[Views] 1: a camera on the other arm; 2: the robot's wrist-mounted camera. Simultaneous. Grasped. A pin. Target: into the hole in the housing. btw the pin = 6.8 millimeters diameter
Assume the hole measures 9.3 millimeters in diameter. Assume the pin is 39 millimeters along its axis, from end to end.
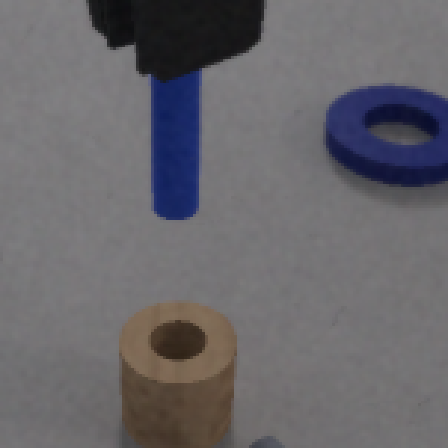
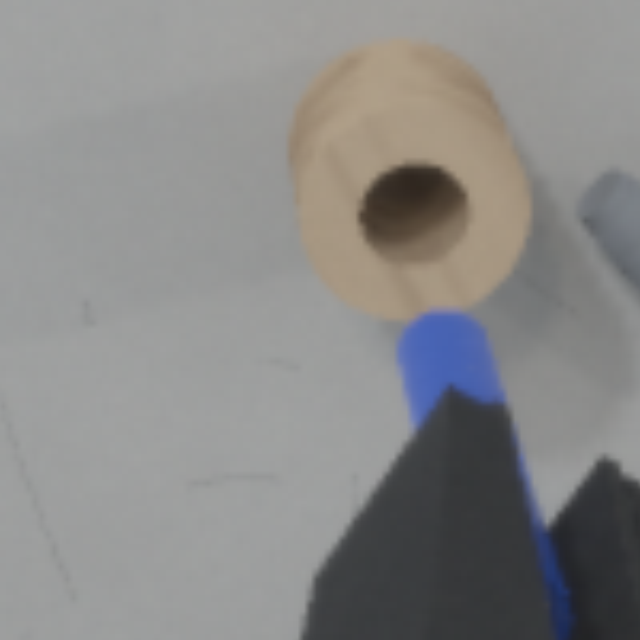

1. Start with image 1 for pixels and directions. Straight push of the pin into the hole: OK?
Yes. It's lined up and straight, so slide it straight in.
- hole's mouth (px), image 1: (178, 340)
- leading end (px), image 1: (175, 205)
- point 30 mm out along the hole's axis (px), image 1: (179, 190)
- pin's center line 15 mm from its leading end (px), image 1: (175, 118)
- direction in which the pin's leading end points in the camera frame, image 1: [0.04, 0.83, 0.56]
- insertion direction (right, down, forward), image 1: [0.04, 0.83, 0.56]
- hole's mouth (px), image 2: (414, 215)
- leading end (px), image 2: (443, 352)
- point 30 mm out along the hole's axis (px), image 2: (454, 365)
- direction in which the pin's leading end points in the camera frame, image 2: [-0.04, -0.44, 0.90]
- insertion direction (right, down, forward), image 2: [-0.04, -0.44, 0.90]
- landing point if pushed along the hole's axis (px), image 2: (408, 217)
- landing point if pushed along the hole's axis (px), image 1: (174, 339)
